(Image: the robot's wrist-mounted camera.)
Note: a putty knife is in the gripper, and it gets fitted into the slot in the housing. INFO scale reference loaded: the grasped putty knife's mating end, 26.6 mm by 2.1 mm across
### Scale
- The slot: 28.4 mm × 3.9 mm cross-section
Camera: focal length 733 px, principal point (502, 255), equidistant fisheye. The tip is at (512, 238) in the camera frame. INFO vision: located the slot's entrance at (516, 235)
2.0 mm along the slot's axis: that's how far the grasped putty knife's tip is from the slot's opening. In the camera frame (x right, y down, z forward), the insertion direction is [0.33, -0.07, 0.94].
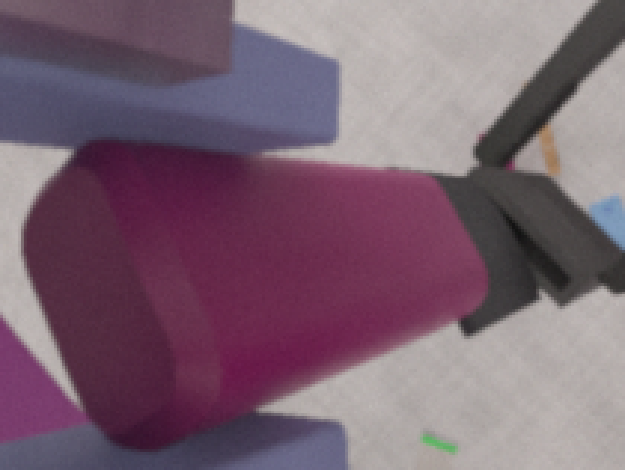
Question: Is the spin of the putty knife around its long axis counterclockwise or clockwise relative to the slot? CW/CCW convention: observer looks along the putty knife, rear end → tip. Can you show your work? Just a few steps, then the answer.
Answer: Across its tip, its midline runs from (495, 209) to (530, 269)
Matched to the slot, that would run from (488, 215) to (537, 263)
So it's rolled about 16° clockwise
Answer: Clockwise

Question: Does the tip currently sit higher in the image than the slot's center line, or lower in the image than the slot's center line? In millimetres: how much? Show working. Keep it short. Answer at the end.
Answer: Tip at (512, 238), slot at (516, 235)
Gap along the axis ≈ 2.0 mm
Pushed straight in, it lands at (516, 238)
Its miss has a component of 2.4 px toward the bottom of the picture
Scale that way ≈ 4.98 px/mm
Offset = 2.4 / 4.98 = 0.5 mm
Answer: Lower, 0.5 mm

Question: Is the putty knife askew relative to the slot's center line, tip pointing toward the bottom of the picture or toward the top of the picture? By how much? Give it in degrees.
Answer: 0 deg

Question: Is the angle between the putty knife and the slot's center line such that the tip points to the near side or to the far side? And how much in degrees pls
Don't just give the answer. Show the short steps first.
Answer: If it were straight, the putty knife would be seen about 19° from end-on
It's seen about 15° from end-on
Its rear end leans 19 - 15 = 4° to the near side, so its tip points to the far side
Answer: Far side, 4 deg

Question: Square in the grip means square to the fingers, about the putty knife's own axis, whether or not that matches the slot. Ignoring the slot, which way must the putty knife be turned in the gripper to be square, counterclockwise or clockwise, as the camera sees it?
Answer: It must be turned clockwise in the gripper.

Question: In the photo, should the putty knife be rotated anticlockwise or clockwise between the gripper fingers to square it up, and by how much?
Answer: It should be rotated 29° clockwise between the fingers.

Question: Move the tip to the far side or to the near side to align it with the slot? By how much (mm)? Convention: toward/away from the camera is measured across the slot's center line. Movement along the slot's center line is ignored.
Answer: Near side, 0.3 mm

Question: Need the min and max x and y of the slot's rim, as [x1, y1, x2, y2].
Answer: [462, 180, 573, 292]

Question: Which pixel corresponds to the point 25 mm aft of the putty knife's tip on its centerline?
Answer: (473, 244)

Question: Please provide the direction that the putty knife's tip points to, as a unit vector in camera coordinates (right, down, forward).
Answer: [0.27, -0.06, 0.96]

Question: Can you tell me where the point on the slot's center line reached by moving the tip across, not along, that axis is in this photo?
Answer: (513, 236)
